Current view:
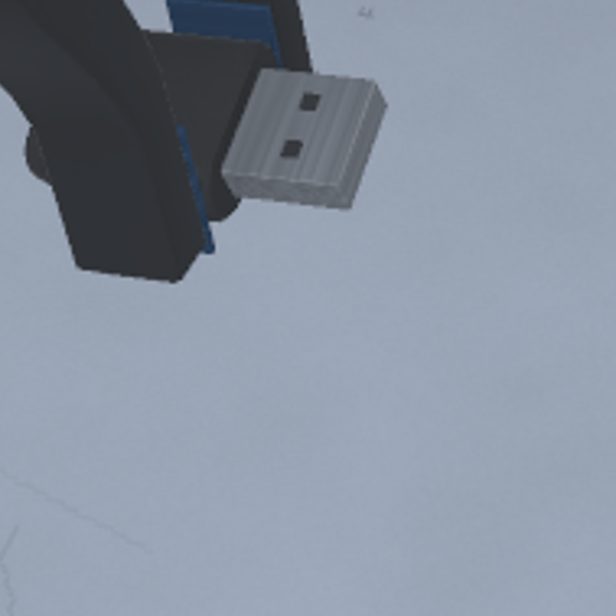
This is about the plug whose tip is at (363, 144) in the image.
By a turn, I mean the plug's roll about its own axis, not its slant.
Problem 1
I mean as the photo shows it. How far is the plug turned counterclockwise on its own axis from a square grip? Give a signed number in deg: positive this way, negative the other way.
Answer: 19
